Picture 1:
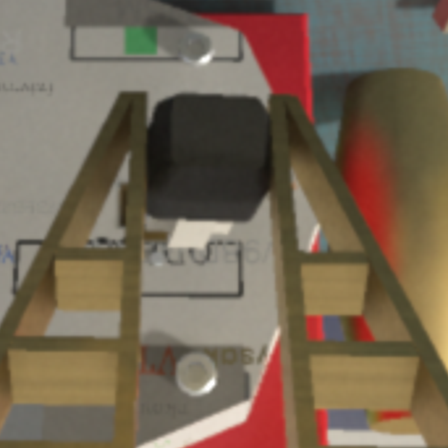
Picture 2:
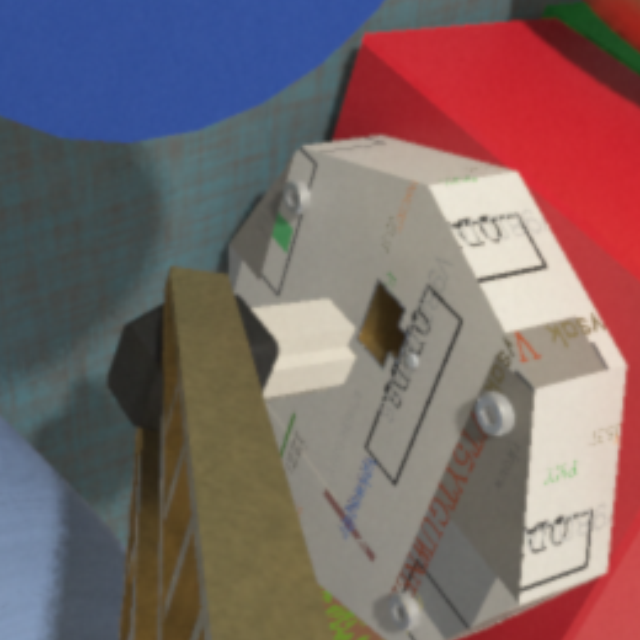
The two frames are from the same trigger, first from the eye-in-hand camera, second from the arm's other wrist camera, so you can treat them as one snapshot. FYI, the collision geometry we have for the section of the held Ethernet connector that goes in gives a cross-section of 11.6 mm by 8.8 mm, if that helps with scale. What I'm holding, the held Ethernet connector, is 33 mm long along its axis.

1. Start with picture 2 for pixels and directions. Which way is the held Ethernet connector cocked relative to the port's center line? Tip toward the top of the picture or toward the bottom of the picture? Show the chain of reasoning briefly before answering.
Tip at [328, 344]
30 mm back along its center line: [150, 372]
If it were straight, that would be at [140, 386]
The difference has a component of 11.9 px toward the top of the picture
At about 7.77 px/mm, that's 11.9 / 7.77 = 1.5 mm
Its back end leans asin(1.5 / 30) = 3° that way, so its tip points toward the bottom of the picture
Answer: down
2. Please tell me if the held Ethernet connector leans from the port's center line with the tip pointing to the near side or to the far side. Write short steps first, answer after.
Tip at [328, 344]
30 mm back along its center line: [150, 372]
If it were straight, that would be at [140, 386]
The difference has a component of 10.7 px to the near side
At about 3.19 px/mm, that's 10.7 / 3.19 = 3.4 mm
Its back end leans asin(3.4 / 30) = 7° that way, so its tip points to the far side
Answer: far side
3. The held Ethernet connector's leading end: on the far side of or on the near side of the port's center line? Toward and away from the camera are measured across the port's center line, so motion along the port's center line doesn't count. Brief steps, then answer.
Picture 2: tip at [328, 344], port at [380, 324]
Picture 1: tip at [186, 209], port at [158, 205]
Let g be the gap along the axis, d the offset away from picture 2's camera, and s the offset downward in picture 2
s ≈ 1.2 mm
In picture 2 it looks 7.8 mm out along the axis: 0.81 g + 0.59 d = 7.8
In picture 1 it looks 3.9 mm across the axis (right is positive): -0.69 d - 0.72 s = 3.9
Solving: g = 14.7 mm, d = -6.9 mm
Answer: near side
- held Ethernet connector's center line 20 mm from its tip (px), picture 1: [204, 164]
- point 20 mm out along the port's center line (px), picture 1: [154, 158]
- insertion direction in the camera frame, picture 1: [0.01, 0.48, 0.88]
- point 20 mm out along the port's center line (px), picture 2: [270, 348]
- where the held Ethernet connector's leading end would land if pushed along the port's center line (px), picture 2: [410, 326]
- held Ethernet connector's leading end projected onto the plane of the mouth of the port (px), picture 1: [186, 240]
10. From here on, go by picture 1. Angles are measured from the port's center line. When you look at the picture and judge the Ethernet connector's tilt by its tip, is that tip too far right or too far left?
The tip is too far left.
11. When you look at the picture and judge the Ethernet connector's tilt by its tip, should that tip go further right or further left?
The tip should go further right.
